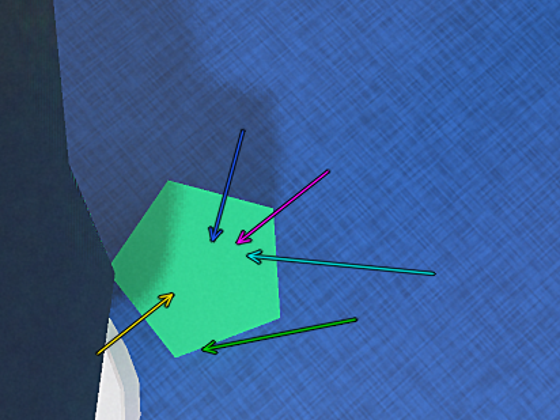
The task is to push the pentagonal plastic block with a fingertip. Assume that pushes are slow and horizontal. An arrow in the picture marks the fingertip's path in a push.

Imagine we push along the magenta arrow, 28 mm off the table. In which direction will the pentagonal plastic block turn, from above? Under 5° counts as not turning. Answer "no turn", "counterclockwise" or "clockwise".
no turn

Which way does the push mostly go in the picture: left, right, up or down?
left

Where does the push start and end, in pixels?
From [328, 171] to [238, 242]
